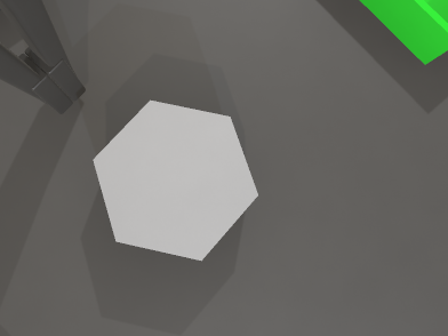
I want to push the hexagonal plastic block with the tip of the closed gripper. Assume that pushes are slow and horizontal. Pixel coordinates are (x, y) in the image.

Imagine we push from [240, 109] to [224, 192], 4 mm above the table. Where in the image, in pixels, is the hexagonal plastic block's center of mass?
[175, 180]

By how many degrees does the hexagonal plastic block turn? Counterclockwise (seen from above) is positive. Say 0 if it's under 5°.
-36
